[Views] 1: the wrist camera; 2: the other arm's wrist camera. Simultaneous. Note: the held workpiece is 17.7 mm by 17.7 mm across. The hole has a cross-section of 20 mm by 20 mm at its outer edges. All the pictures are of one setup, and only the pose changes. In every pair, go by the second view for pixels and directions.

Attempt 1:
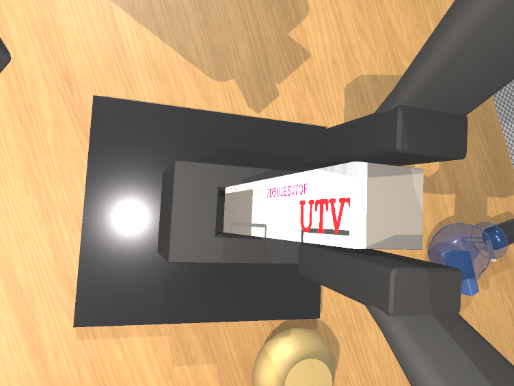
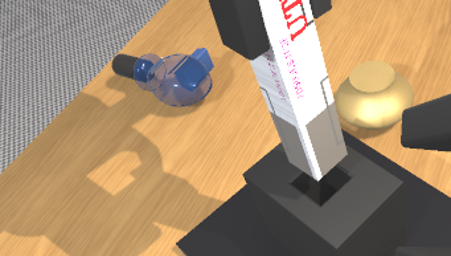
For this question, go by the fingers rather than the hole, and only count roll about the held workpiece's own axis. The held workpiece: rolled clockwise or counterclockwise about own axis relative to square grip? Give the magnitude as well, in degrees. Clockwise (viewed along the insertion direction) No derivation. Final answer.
0°

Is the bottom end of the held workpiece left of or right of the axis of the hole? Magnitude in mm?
Right, 1.3 mm

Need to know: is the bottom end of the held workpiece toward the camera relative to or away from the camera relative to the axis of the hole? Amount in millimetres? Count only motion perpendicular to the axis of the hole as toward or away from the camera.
Toward, 3.1 mm

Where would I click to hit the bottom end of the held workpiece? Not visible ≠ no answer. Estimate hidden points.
(318, 158)

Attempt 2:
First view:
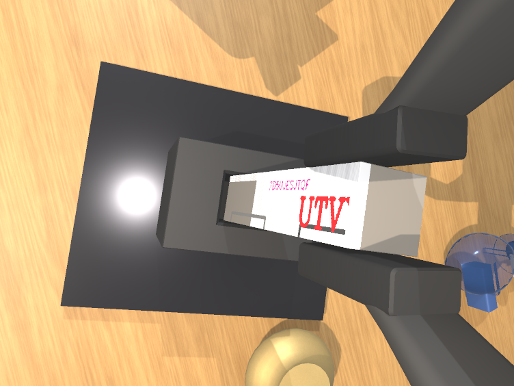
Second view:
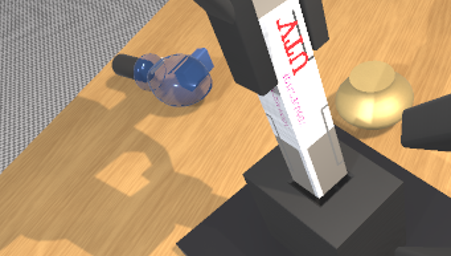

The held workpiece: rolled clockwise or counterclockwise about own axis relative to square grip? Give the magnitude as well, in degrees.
Clockwise, 5°

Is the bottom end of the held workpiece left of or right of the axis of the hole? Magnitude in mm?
Right, 0.1 mm

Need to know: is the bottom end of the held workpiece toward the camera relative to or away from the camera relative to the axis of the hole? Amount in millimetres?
Away, 0.1 mm

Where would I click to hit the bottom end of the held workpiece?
(320, 176)

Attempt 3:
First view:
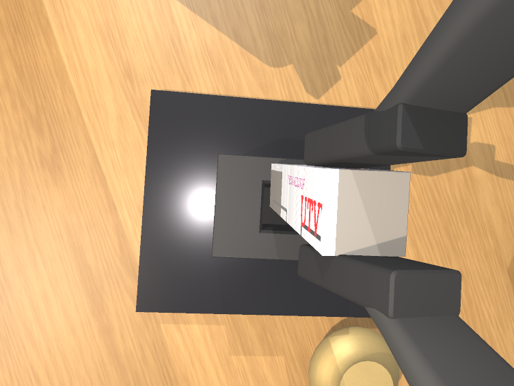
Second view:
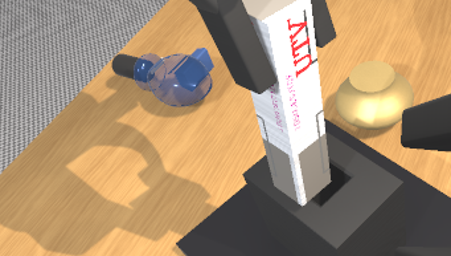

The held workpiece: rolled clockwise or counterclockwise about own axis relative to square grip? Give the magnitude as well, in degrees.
Counterclockwise, 2°

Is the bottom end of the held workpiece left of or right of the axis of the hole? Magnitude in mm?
Left, 8.3 mm

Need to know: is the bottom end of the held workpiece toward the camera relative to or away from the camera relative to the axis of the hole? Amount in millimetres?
Toward, 4.3 mm

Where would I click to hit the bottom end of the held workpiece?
(302, 184)

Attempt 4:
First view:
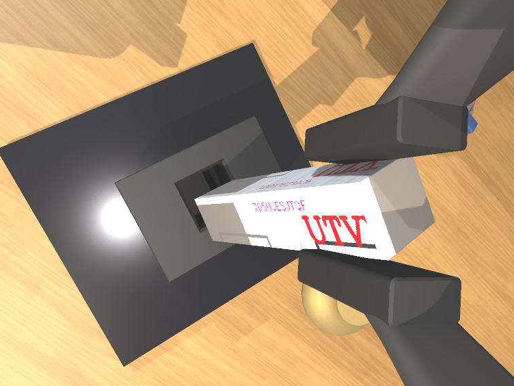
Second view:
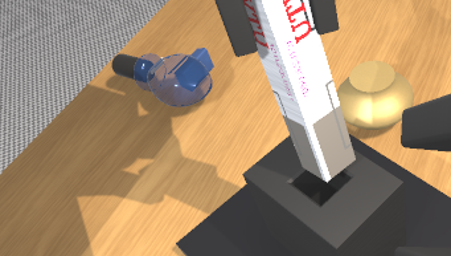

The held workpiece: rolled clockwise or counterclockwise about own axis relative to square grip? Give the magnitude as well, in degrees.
Counterclockwise, 28°

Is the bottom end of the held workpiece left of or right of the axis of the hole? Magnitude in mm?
Right, 5.4 mm

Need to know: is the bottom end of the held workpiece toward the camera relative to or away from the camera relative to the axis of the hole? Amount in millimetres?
Away, 3.8 mm

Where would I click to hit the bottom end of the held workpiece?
(329, 163)

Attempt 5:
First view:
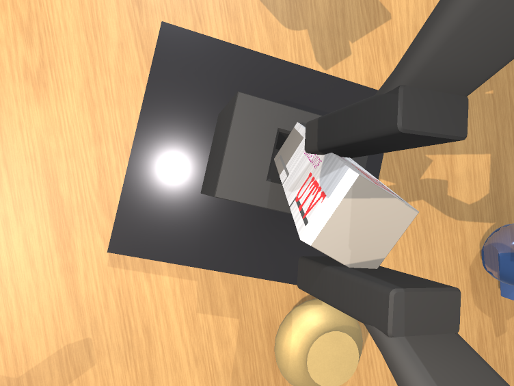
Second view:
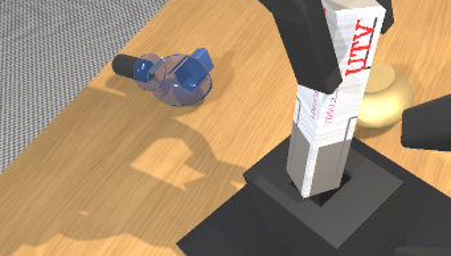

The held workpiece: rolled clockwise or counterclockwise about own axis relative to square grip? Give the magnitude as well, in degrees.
Clockwise, 28°

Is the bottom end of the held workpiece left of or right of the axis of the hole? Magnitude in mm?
Left, 3.5 mm

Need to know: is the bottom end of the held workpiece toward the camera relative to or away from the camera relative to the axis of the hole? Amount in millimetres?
Toward, 1.3 mm

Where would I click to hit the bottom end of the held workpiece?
(312, 178)

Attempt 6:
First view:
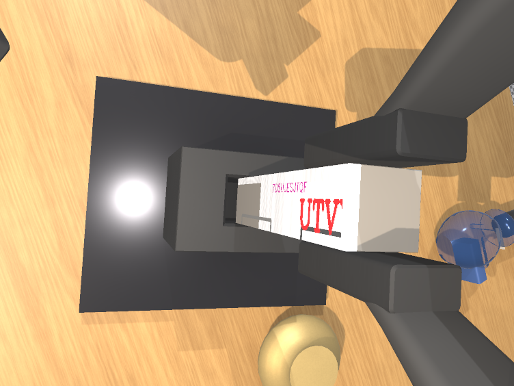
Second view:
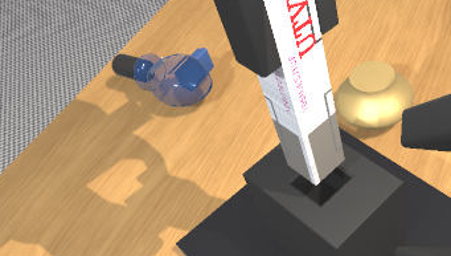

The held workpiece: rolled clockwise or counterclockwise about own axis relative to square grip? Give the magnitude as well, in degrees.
0°

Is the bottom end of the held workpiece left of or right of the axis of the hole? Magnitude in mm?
0.0 mm

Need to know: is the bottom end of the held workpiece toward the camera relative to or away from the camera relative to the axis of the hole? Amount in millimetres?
0.0 mm

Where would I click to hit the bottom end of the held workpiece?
(316, 162)
